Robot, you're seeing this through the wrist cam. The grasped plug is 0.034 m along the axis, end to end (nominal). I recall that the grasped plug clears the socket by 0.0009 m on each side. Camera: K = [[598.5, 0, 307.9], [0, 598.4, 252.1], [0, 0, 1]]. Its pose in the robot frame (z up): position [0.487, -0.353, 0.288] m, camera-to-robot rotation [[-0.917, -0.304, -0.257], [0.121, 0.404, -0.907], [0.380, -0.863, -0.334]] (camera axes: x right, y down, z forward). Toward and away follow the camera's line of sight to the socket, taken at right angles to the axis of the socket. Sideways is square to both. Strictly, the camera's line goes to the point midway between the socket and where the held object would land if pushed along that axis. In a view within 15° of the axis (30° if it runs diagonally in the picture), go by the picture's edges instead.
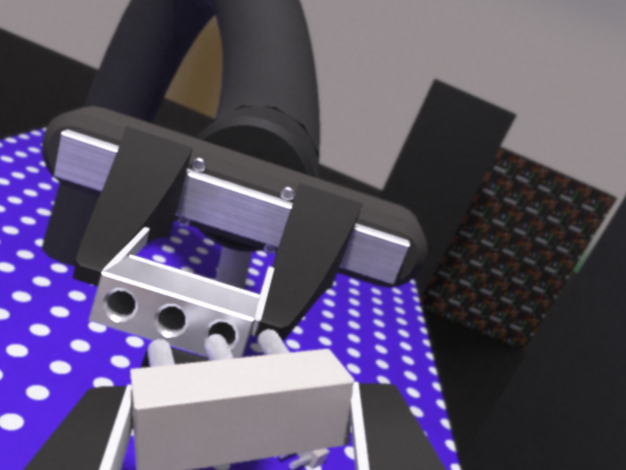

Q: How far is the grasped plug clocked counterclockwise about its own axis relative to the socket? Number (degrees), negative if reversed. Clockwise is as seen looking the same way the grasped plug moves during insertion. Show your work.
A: Across its leading end, its midline runs from [148, 350] to [277, 338]
Matched to the socket, that would run from [151, 332] to [274, 355]
So it's rolled about 17° counterclockwise
Answer: 17

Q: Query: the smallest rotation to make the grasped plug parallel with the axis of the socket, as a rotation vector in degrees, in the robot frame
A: [1, 4, -18]

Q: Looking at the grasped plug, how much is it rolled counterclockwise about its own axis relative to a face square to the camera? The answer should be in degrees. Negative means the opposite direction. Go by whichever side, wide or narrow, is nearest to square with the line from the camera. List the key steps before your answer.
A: Across its leading end, its midline runs from [148, 350] to [277, 338]
Square to the camera, that would run from [153, 371] to [274, 318]
So it's rolled about 21° clockwise
Answer: -21

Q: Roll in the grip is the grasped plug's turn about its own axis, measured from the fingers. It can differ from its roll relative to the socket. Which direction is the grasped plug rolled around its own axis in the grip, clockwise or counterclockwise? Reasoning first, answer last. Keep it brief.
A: Across its leading end, its midline runs from [148, 350] to [277, 338]
Square in the fingers, that would run from [148, 353] to [277, 335]
So it's rolled about 3° clockwise
Answer: clockwise

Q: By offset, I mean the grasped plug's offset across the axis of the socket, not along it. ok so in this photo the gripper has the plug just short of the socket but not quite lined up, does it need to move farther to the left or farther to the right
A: farther to the left

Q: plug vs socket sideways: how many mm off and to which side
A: 11.2 mm, right

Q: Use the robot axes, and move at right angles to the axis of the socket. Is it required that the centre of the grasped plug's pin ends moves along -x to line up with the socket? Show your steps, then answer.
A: Move right ≈ -11.2 mm, along [-0.97, 0.22, -0.14]
Move farther from the camera ≈ 2.4 mm, along [0.18, 0.17, -0.97]
x: -11.2 × -0.97 + 2.4 × 0.18 = 11.3 mm
Answer: no

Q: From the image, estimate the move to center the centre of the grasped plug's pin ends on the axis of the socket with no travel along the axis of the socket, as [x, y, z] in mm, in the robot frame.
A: [11.2, -2.0, -0.7]

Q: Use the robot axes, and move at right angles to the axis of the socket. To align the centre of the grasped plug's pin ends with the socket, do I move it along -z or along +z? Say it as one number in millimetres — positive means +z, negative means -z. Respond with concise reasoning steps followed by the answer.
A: Move right ≈ -11.2 mm, along [-0.97, 0.22, -0.14]
Move farther from the camera ≈ 2.4 mm, along [0.18, 0.17, -0.97]
z: -11.2 × -0.14 + 2.4 × -0.97 = -0.8 mm
Answer: -0.8

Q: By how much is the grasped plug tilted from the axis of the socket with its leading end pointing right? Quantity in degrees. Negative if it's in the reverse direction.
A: -19

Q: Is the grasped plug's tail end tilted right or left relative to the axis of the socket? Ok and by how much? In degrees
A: right, 19°

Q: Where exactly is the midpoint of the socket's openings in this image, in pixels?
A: [171, 320]

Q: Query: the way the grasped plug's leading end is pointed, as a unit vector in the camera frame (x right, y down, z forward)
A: [-0.32, -0.27, 0.91]

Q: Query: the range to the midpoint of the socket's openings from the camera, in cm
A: 14.2 cm

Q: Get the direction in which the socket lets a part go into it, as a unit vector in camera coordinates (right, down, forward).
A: [-0.02, -0.16, 0.99]

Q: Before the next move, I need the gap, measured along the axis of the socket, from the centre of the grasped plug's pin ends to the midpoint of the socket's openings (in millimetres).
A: 6.4 mm

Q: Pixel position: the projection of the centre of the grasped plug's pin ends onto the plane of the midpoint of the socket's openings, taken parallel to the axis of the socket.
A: [218, 335]

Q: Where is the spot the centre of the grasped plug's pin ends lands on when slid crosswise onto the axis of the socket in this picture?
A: [165, 328]
